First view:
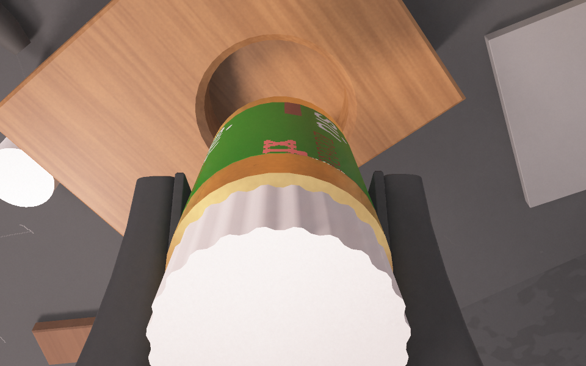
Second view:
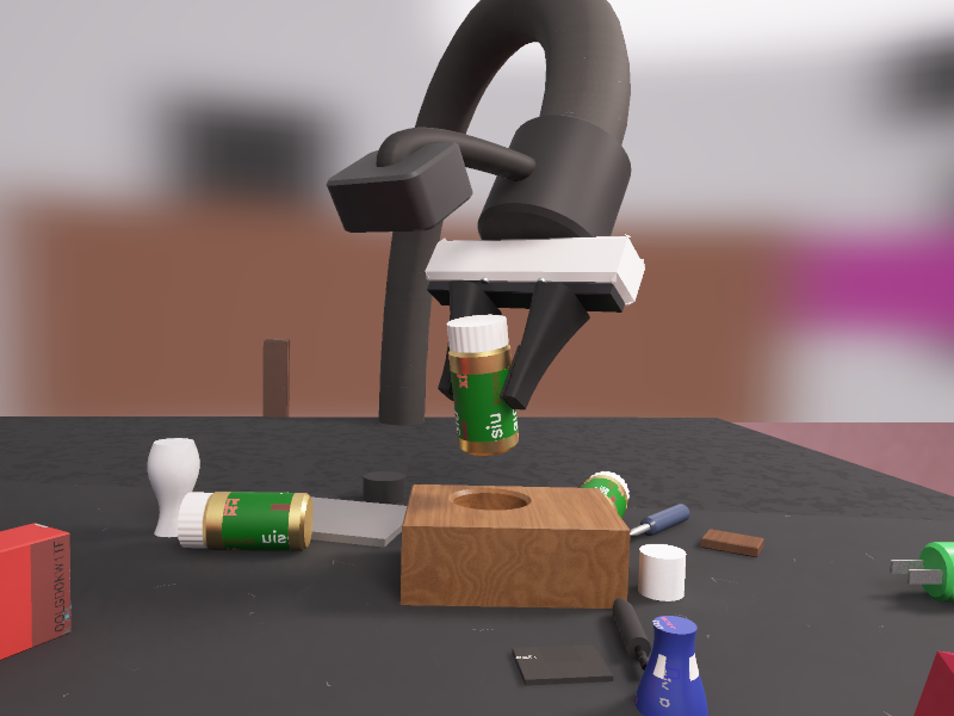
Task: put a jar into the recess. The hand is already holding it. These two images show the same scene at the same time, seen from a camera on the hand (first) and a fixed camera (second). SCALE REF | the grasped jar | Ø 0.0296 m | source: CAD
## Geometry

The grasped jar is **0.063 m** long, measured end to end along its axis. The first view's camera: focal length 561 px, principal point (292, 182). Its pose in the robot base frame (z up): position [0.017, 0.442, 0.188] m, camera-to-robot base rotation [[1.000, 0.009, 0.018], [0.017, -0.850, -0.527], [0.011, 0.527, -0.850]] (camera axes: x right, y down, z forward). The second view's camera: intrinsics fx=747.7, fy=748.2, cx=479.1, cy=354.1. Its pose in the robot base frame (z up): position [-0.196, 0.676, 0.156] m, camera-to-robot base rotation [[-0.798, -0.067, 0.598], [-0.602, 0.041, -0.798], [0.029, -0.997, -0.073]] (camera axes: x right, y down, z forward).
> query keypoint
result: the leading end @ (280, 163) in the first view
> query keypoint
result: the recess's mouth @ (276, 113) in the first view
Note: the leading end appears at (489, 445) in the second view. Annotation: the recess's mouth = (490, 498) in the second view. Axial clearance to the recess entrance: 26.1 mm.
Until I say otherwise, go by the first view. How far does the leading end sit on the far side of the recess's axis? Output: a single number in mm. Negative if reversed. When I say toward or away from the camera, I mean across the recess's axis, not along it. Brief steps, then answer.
The first view: leading end at (280, 163), recess at (276, 113)
The second view: leading end at (489, 445), recess at (490, 498)
Let g be the gap along the axis, d the offset away from the first view's camera, and s the offset to the right in the first view
s ≈ 1.2 mm
In the first view it looks 10.4 mm out along the axis: 0.42 g + 0.91 d - 0.01 s = 10.4
In the second view it looks 25.2 mm out along the axis: 0.97 g + 0.21 d + 0.16 s = 25.2
Solving: g = 25.9 mm, d = -0.5 mm
Final answer: -0.5

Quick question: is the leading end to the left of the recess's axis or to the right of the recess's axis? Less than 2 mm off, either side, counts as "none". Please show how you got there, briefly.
Leading end at (280, 163), recess at (276, 113)
Gap along the axis ≈ 26.1 mm
Pushed straight in, it lands at (281, 112)
Its miss has a component of 5.0 px to the right
Scale that way ≈ 3.99 px/mm
Offset = 5.0 / 3.99 = 1.3 mm
Final answer: none

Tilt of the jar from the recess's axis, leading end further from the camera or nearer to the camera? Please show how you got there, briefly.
If it were straight, the jar would be seen about 30° from end-on
It's seen about 18° from end-on
Its back end leans 30 - 18 = 12° nearer to the camera, so its leading end points further from the camera
Final answer: further
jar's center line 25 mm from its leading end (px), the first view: (280, 209)
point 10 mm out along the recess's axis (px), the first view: (275, 131)
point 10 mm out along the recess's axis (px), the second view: (490, 478)
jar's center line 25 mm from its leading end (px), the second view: (484, 397)
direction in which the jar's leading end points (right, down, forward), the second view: [0.10, 0.97, 0.23]
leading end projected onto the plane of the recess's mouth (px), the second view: (487, 498)
